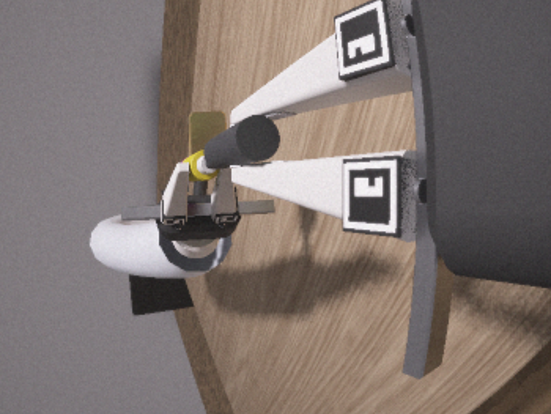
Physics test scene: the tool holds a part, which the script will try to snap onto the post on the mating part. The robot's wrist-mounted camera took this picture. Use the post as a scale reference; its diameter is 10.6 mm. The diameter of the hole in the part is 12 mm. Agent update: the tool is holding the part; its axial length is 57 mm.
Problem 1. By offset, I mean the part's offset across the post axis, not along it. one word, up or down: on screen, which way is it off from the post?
up

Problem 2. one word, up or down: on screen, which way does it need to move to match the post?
down

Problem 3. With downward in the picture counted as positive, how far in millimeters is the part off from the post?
-3.6 mm
